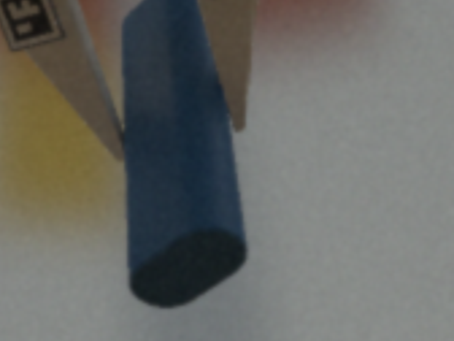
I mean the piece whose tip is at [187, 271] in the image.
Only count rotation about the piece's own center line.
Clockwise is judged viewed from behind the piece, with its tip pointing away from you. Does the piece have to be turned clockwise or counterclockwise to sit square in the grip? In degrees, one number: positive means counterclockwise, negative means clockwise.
+26

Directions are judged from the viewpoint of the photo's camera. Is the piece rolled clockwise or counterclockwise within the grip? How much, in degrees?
counterclockwise, 26°

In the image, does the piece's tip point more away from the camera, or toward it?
toward

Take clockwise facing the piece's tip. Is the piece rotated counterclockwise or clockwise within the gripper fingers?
counterclockwise
